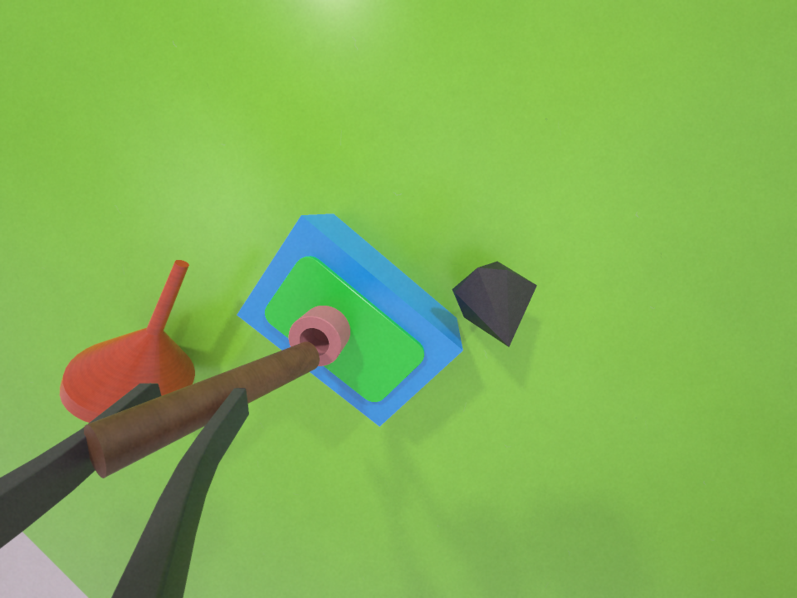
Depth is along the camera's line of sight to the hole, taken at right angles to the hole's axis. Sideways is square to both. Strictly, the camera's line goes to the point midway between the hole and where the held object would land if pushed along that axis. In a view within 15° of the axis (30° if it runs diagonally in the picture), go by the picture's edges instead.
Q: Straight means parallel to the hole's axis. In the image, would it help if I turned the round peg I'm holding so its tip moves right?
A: No
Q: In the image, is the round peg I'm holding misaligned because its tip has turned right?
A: Yes
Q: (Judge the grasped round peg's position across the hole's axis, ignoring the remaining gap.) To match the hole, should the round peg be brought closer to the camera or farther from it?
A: Closer
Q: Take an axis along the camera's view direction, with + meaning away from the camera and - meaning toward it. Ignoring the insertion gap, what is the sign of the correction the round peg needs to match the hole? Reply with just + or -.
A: -
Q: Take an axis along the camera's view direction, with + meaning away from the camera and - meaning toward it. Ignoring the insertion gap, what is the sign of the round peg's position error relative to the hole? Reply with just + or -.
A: +
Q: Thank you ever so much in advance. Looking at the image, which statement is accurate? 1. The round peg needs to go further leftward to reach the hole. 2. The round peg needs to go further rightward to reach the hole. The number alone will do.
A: 1
